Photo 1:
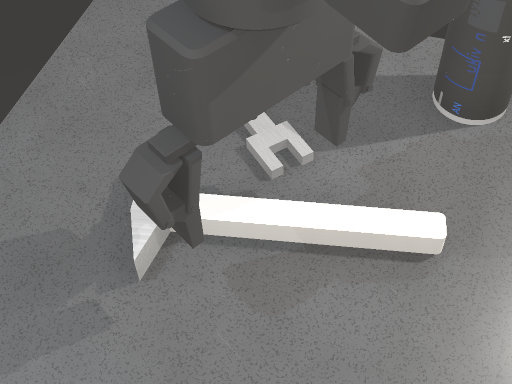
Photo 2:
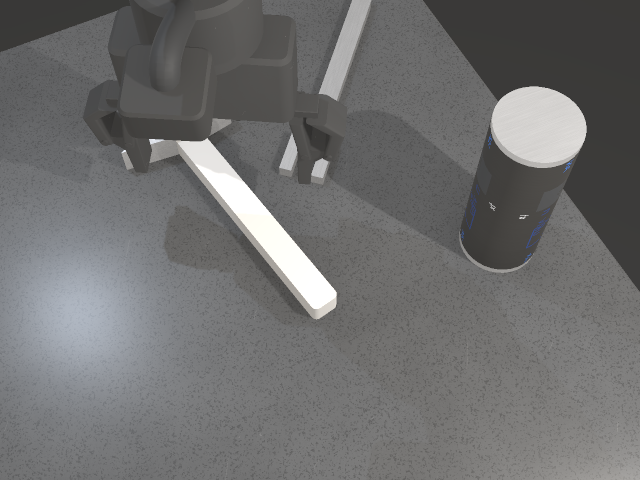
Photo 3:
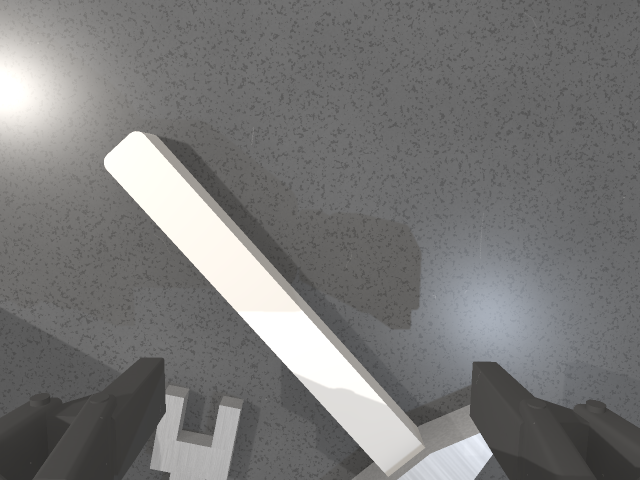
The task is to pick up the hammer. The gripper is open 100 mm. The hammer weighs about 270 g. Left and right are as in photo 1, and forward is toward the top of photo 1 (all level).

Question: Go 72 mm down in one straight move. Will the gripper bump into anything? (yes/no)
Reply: yes
